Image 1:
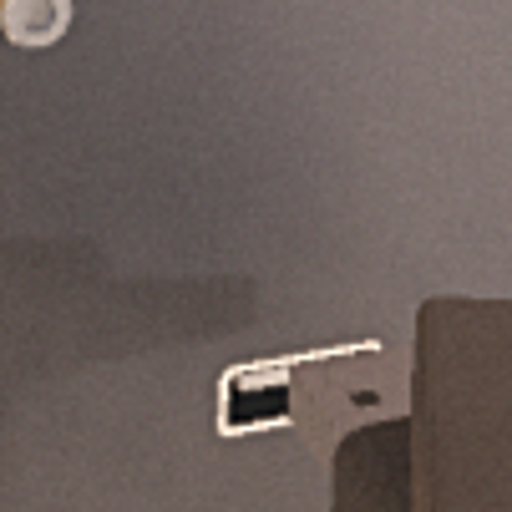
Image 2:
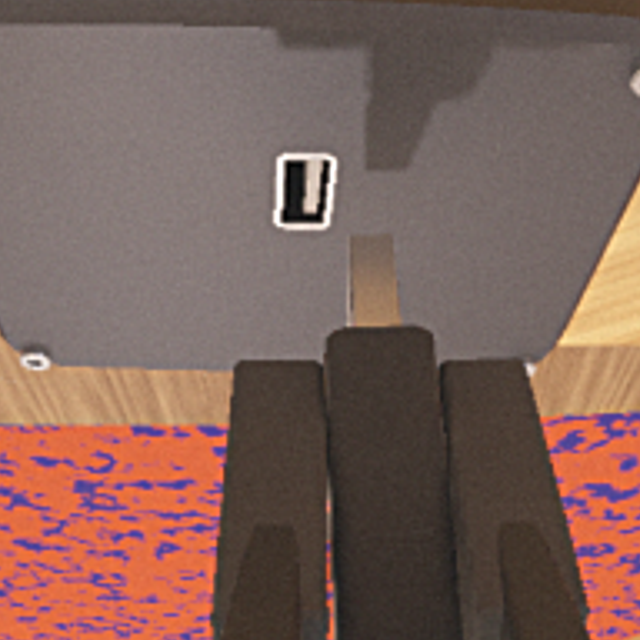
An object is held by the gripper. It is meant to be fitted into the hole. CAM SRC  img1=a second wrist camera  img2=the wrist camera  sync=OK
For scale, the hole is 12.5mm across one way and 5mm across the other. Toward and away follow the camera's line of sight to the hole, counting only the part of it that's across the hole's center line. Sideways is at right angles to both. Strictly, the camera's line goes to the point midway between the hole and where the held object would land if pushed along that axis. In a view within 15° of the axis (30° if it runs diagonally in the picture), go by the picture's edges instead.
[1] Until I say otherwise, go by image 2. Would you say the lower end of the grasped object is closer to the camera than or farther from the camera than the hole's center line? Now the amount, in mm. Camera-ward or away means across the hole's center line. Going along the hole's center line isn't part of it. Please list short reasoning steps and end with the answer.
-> Image 2: leading end at [368, 268], hole at [304, 192]
Image 1: leading end at [366, 377], hole at [300, 387]
Let g be the gap along the axis, d the offset away from image 2's camera, and s the offset to the right in image 2
s ≈ 6.6 mm
In image 2 it looks 7.9 mm out along the axis: 0.81 g + 0.58 d - 0.02 s = 7.9
In image 1 it looks 4.0 mm across the axis (right is positive): 0.84 d + 0.54 s = 4.0
Solving: g = 9.5 mm, d = 0.5 mm
Answer: farther, 0.5 mm

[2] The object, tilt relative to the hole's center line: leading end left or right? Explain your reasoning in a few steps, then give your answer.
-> Leading end at [368, 268]
30 mm back along its center line: [388, 536]
If it were straight, that would be at [378, 545]
The difference has a component of 8.7 px right
At about 10.96 px/mm, that's 8.7 / 10.96 = 0.8 mm
Its rear end leans asin(0.8 / 30) = 2° that way, so its leading end points left
Answer: left

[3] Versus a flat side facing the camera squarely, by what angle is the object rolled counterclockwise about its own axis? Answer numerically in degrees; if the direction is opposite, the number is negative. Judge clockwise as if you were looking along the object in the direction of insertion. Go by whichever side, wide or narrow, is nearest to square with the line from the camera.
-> -5

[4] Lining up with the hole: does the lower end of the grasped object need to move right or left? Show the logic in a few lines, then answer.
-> Leading end at [368, 268], hole at [304, 192]
Gap along the axis ≈ 9.5 mm
Pushed straight in, it lands at [365, 194]
Its miss has a component of 60.6 px right
Scale that way ≈ 9.18 px/mm
Offset = 60.6 / 9.18 = 6.6 mm
Answer: left

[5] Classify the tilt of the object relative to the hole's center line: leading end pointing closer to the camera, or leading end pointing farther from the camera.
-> farther

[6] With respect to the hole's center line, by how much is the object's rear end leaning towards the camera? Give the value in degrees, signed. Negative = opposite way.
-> +4

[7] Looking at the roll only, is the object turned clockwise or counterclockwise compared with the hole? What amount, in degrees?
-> counterclockwise, 3°
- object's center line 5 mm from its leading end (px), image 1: [395, 414]
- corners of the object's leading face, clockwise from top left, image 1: [288, 365], [445, 335], [441, 389], [286, 419]
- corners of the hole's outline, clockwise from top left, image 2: [283, 157], [331, 158], [324, 225], [279, 224]
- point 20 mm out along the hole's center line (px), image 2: [305, 357]
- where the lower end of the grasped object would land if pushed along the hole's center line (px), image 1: [307, 313]
